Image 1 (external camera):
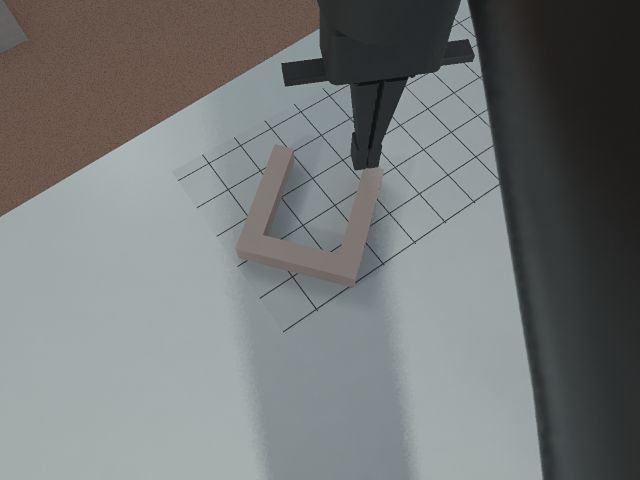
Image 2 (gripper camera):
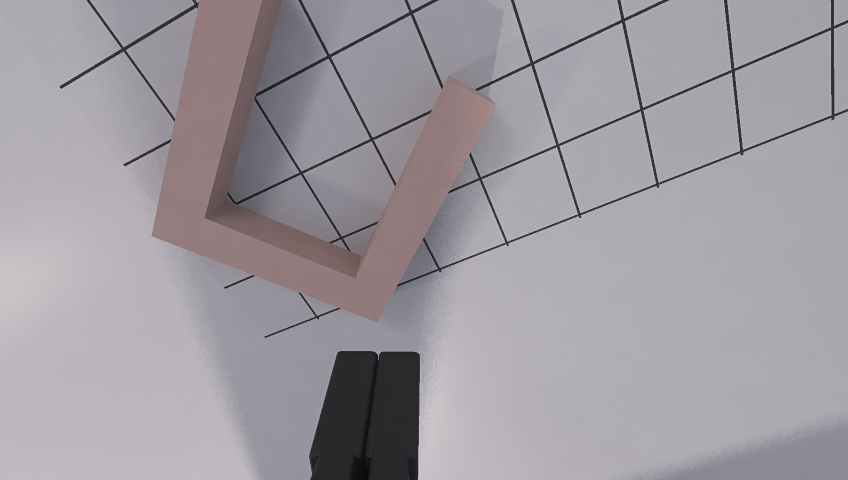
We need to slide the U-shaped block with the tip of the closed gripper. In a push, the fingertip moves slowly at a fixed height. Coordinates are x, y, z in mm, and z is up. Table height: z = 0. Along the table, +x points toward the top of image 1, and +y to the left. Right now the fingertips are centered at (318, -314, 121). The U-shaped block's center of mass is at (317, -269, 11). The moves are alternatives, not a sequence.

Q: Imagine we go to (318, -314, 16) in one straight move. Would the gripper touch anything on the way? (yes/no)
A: yes

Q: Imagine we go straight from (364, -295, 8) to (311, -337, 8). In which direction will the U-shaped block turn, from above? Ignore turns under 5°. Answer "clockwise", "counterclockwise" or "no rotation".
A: clockwise

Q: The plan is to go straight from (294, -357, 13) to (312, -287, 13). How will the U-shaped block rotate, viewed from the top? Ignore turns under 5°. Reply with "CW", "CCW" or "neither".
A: neither

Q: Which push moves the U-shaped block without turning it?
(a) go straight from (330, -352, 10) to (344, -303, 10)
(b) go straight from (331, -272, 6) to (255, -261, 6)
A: (b)

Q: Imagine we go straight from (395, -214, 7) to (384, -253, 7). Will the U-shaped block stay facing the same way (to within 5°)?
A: No.

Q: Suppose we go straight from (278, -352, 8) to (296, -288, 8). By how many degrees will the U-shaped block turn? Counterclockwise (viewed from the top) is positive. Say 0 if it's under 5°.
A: -8
